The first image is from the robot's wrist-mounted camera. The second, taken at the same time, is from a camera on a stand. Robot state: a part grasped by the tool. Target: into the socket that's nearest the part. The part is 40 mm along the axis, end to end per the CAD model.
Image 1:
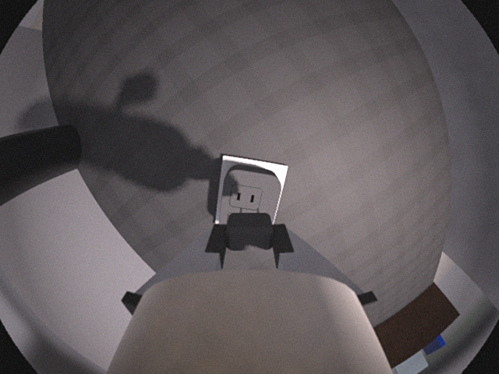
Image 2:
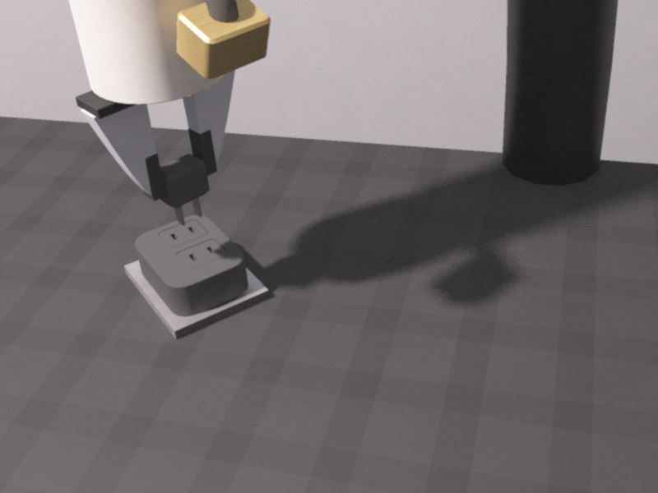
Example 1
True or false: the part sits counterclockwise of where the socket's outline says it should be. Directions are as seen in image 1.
True.
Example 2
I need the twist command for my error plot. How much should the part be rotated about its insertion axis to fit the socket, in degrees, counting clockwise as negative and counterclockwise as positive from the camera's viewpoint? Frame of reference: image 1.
-10°
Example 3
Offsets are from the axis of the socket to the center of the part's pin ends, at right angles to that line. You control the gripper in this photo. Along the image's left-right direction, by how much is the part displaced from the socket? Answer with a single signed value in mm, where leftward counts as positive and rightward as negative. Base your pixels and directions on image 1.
-3.6 mm
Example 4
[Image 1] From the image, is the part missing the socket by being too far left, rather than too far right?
No
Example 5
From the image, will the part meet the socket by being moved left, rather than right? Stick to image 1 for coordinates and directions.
Yes
